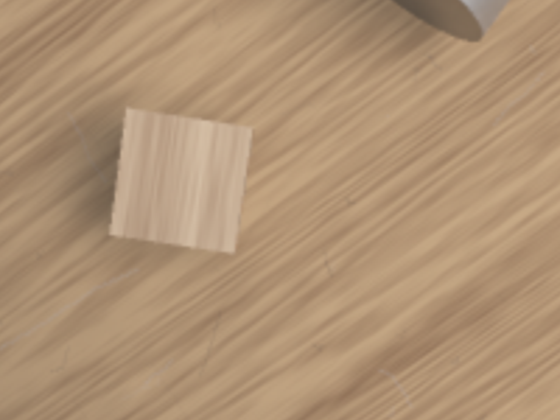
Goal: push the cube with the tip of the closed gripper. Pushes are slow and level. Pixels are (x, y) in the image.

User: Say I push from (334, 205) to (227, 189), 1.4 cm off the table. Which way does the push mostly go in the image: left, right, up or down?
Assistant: left

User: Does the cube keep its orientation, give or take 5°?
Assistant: Yes.
